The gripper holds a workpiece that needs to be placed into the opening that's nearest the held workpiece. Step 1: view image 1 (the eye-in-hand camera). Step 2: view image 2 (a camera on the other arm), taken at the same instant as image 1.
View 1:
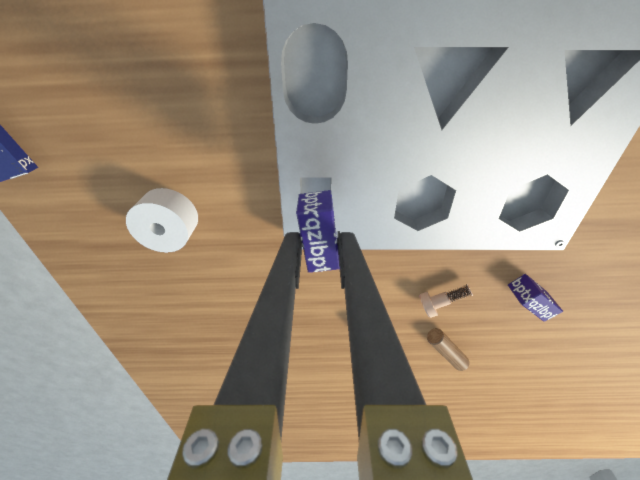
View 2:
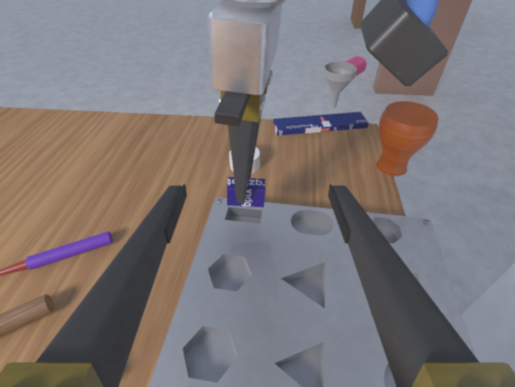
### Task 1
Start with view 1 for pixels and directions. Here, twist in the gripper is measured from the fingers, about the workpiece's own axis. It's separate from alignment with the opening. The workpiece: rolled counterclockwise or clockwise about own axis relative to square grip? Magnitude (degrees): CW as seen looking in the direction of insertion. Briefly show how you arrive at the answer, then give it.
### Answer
Across its leading end, its midline runs from (305, 222) to (333, 219)
Square in the fingers, that would run from (305, 220) to (333, 220)
So it's rolled about 8° counterclockwise
Answer: Counterclockwise, 8 degrees
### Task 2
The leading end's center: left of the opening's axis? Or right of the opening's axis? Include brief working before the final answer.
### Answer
Leading end at (319, 220), opening at (315, 204)
Gap along the axis ≈ 21.7 mm
Pushed straight in, it lands at (319, 199)
Its miss has a component of 3.6 px right
Scale that way ≈ 1.8 px/mm
Offset = 3.6 / 1.8 = 2.0 mm
Answer: Right
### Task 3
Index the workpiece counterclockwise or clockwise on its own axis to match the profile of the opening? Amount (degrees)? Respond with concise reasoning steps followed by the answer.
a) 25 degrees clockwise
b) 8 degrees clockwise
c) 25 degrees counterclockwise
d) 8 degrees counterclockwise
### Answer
Across its leading end, its midline runs from (305, 222) to (333, 219)
Matched to the opening, that would run from (305, 220) to (333, 220)
So it's rolled about 8° counterclockwise
Answer: b
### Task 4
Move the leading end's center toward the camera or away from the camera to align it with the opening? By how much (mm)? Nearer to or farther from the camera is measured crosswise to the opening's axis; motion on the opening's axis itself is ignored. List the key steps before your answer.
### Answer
View 1: leading end at (319, 220), opening at (315, 204)
View 2: leading end at (245, 200), opening at (243, 215)
Let g be the gap along the axis, d the offset away from view 1's camera, and s the offset to the right in view 1
s ≈ 2.0 mm
In view 1 it looks 7.8 mm out along the axis: 0.5 g + 0.87 d - 0.01 s = 7.8
In view 2 it looks 12.4 mm out along the axis: 0.67 g + 0.19 d - 0.72 s = 12.4
Solving: g = 21.6 mm, d = -3.4 mm
Answer: Away, 3.4 mm
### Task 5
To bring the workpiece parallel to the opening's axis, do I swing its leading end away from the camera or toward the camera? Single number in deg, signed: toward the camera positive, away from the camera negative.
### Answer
4
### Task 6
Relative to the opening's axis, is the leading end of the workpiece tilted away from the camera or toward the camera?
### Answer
Away
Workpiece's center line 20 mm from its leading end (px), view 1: (319, 242)
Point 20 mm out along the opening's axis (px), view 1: (315, 224)
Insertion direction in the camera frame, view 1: [0.00, -0.59, 0.80]
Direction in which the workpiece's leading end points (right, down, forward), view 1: [0.00, -0.53, 0.85]
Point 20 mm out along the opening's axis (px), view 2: (242, 199)
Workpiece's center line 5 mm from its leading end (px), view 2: (246, 196)
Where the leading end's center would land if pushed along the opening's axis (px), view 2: (246, 217)
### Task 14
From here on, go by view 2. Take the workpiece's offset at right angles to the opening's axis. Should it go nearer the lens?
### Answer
No
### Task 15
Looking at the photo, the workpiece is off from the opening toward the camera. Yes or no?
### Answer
Yes
